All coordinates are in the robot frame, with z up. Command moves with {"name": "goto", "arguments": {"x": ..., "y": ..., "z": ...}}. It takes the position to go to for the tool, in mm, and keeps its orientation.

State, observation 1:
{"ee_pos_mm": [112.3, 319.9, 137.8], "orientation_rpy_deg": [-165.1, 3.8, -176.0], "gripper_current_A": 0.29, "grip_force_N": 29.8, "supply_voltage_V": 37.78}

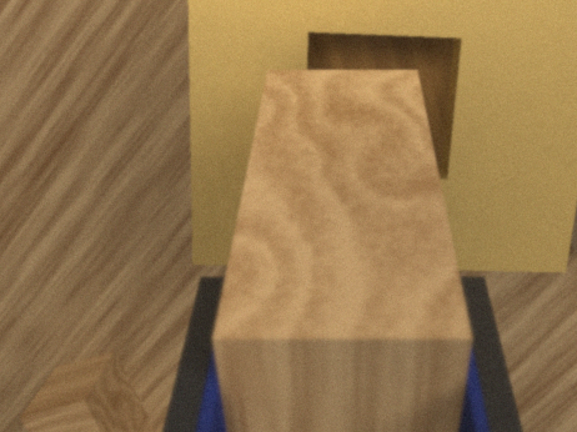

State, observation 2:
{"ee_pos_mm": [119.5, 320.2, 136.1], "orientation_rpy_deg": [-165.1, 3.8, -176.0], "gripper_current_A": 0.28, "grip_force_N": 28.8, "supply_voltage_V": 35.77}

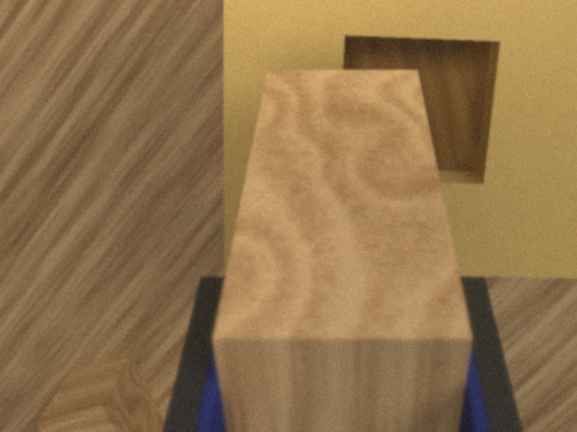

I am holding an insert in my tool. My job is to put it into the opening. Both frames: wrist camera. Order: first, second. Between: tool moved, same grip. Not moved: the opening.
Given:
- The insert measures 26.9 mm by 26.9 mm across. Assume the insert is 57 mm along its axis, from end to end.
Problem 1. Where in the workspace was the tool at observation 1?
[112.3, 319.9, 137.8]
